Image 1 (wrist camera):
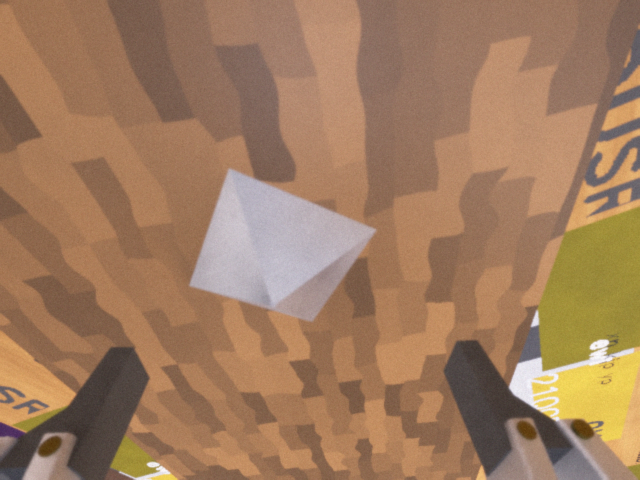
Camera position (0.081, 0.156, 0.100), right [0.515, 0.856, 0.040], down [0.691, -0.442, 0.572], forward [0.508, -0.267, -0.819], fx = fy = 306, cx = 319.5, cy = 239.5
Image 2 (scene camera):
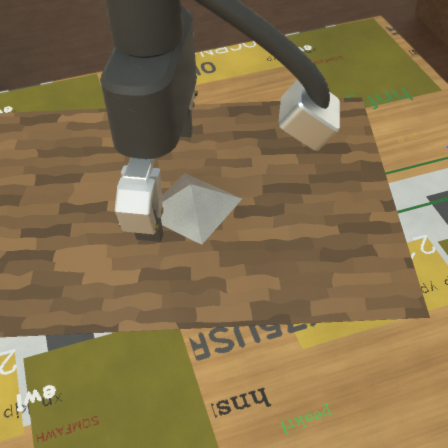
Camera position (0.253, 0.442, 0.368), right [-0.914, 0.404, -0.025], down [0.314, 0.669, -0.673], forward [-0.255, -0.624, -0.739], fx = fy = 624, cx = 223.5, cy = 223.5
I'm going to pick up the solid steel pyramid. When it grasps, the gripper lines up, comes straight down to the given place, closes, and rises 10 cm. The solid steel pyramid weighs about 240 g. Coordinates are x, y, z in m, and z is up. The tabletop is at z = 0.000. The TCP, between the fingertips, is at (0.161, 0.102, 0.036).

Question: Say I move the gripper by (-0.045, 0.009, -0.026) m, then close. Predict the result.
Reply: It slips out as the fingers close.

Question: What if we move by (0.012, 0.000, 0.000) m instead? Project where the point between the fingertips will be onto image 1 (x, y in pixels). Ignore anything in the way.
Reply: (317, 376)

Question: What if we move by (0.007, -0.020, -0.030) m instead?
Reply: (272, 324)
